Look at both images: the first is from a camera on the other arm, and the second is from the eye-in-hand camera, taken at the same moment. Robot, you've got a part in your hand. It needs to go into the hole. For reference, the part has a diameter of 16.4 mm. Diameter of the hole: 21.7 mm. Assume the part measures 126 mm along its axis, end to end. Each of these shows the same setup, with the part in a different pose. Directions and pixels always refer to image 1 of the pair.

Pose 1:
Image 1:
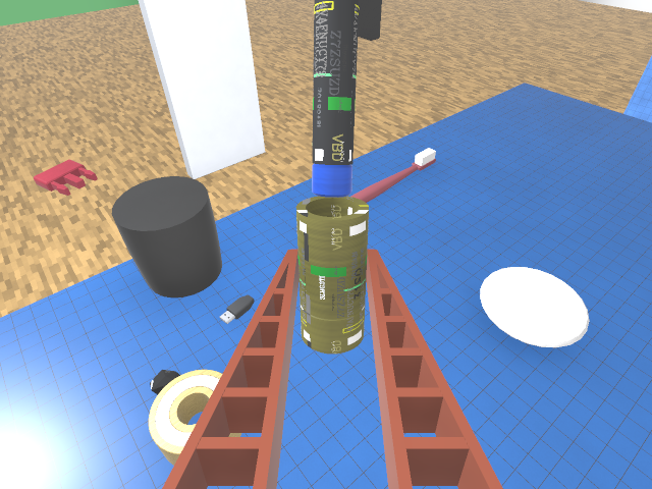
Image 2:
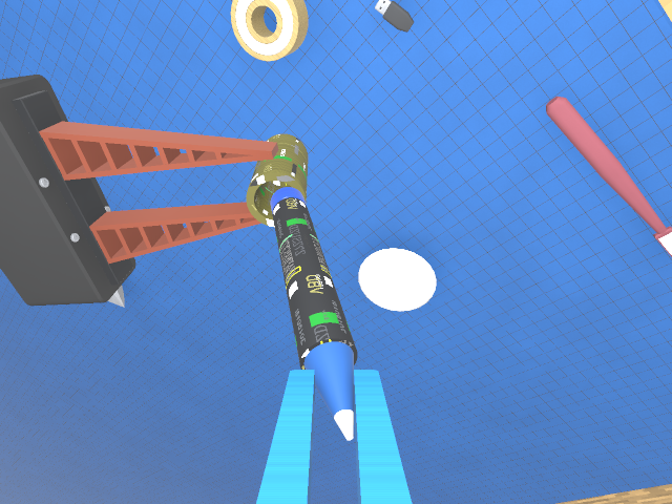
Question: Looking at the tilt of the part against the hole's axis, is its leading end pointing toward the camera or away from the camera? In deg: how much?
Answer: 10° toward
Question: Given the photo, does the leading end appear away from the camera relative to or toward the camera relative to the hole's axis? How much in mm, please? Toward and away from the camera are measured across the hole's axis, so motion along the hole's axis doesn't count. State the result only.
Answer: 5.7 mm away
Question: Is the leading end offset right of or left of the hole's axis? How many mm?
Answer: 0.4 mm left
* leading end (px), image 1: (331, 194)
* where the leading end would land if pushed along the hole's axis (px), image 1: (331, 201)
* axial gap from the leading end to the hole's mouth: 3.3 mm

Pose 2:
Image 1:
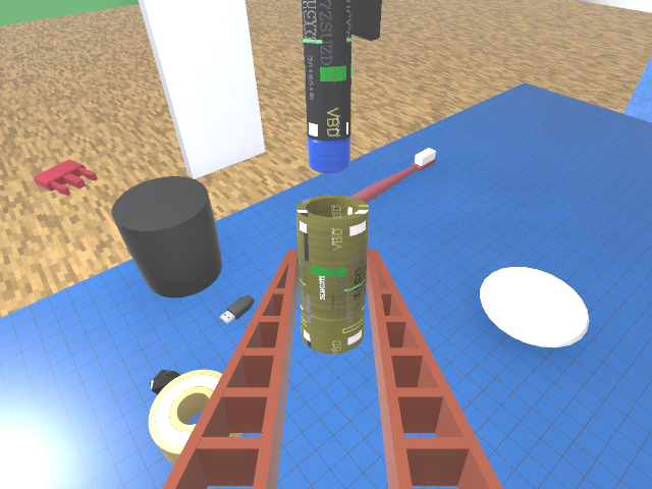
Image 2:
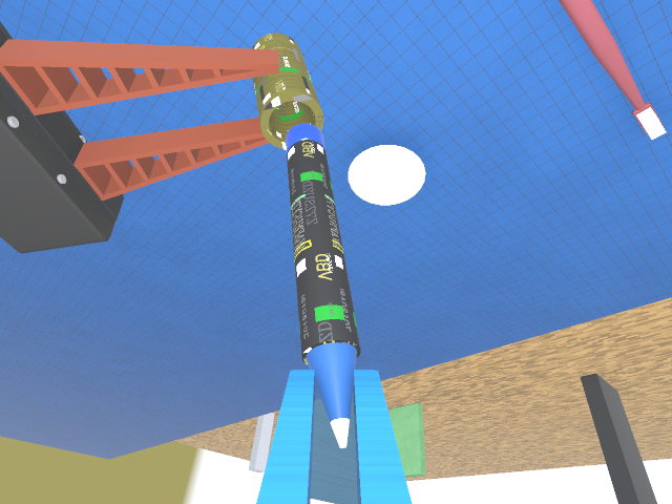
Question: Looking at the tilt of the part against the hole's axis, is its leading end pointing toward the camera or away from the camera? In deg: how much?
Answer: 5° away
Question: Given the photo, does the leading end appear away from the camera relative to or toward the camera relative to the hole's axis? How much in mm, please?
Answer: 3.2 mm away
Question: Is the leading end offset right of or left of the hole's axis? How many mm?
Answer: 1.1 mm left
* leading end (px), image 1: (329, 166)
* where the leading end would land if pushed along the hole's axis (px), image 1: (329, 204)
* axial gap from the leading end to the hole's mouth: 15.6 mm

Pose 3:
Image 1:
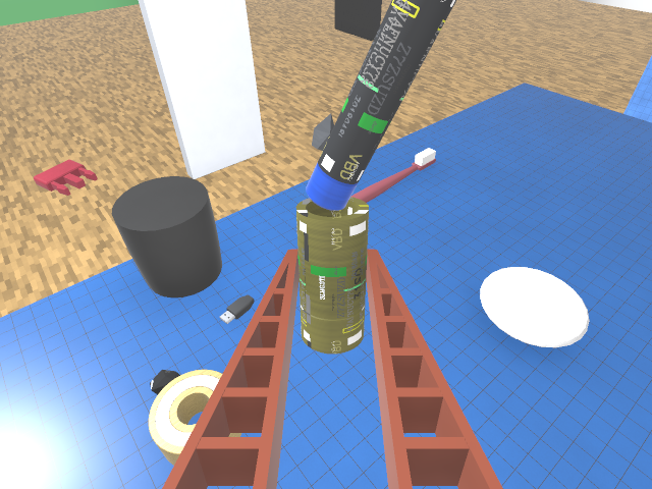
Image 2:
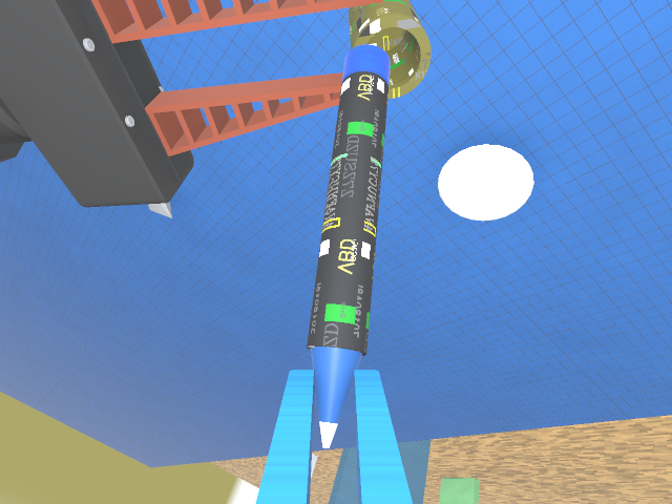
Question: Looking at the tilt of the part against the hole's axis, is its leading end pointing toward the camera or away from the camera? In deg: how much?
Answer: 11° away
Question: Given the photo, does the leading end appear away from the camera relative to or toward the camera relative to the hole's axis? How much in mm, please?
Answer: 8.8 mm toward
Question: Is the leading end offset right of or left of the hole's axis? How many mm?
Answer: 3.0 mm left
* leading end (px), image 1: (324, 198)
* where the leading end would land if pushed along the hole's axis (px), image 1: (325, 214)
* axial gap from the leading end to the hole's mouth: 6.6 mm

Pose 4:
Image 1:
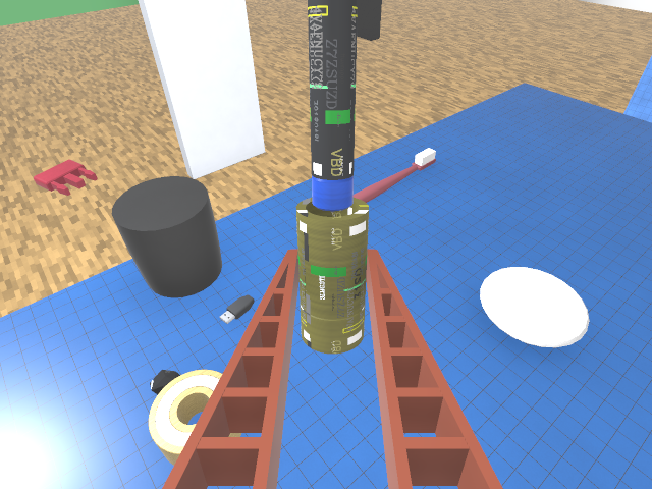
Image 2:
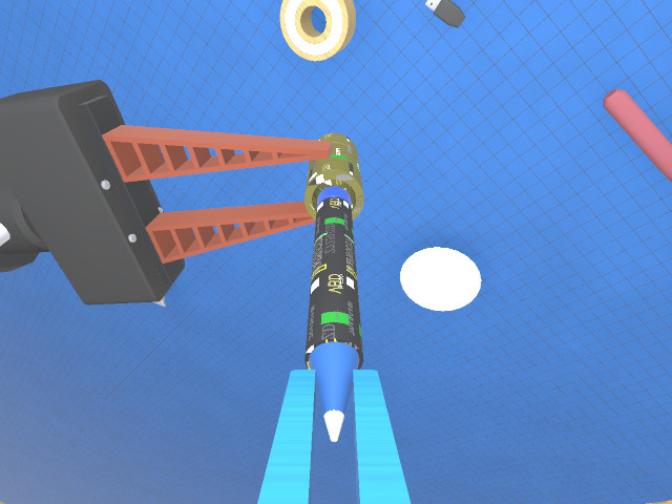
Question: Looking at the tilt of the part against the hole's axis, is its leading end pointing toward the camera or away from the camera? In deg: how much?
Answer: 0°
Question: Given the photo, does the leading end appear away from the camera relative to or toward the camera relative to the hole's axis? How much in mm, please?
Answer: 0.0 mm
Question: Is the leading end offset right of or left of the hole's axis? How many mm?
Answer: 0.0 mm
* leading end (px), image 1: (332, 204)
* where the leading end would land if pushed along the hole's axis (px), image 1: (332, 206)
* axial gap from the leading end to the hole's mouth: 0.9 mm

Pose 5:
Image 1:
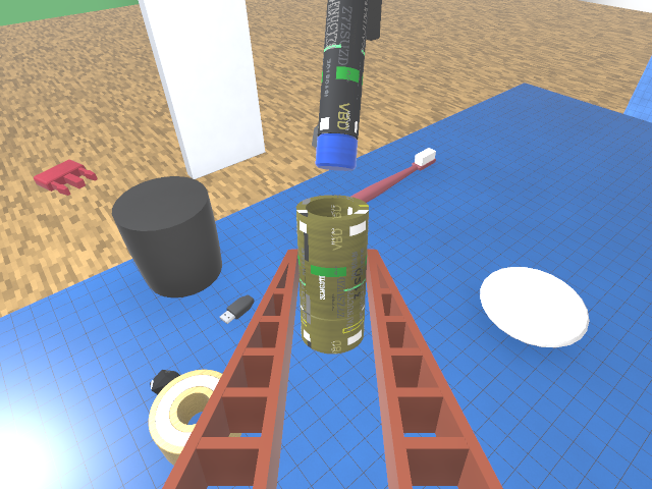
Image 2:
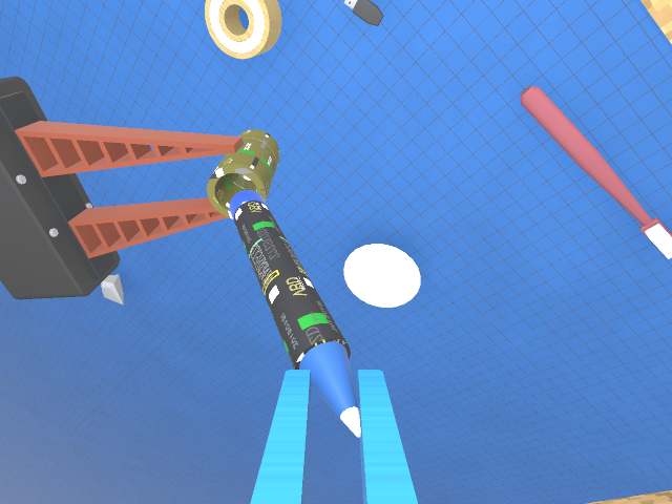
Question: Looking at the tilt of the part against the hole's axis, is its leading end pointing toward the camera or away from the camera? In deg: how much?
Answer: 22° toward
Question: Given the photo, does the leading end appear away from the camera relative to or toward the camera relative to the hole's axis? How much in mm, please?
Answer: 7.4 mm away
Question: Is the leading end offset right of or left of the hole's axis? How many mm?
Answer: 1.1 mm right
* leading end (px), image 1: (335, 168)
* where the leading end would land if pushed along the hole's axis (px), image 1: (335, 200)
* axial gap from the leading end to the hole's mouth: 13.6 mm
